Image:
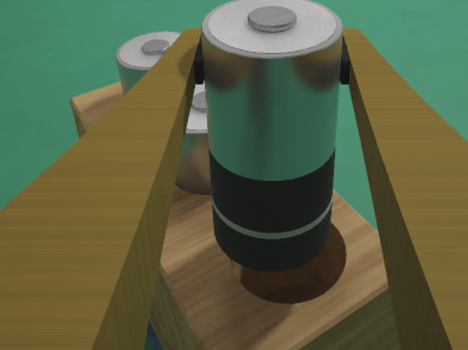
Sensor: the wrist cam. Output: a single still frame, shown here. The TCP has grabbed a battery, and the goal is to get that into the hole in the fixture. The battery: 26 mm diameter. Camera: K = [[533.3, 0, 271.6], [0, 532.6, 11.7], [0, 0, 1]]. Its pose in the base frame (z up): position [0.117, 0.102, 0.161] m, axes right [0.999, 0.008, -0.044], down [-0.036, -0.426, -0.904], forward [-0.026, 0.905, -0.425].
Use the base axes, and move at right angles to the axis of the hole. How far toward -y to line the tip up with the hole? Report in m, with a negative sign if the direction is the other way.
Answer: -0.0021
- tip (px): (272, 223)
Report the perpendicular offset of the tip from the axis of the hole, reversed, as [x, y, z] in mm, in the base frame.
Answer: [3.3, 2.1, 0.0]
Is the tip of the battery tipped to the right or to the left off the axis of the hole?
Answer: left
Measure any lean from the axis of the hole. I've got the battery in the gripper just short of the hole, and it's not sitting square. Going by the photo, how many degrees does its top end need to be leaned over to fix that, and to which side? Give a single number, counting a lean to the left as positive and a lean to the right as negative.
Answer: 3°
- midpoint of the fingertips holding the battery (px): (272, 36)
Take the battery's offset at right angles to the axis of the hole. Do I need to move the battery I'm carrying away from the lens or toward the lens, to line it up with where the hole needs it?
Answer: I need to move it away from the lens.
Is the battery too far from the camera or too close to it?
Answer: Too close to the camera, by 2.0 mm.
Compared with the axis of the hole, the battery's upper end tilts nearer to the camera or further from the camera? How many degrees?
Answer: 0°
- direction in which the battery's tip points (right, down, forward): [0.00, 0.91, 0.42]
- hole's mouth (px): (288, 250)
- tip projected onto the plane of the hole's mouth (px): (274, 258)
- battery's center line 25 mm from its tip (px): (272, 132)
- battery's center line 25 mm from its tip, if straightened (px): (266, 132)
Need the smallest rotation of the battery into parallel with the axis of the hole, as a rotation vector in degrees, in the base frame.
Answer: [0, -3, 0]
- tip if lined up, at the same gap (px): (286, 215)
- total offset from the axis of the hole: 0.0039 m
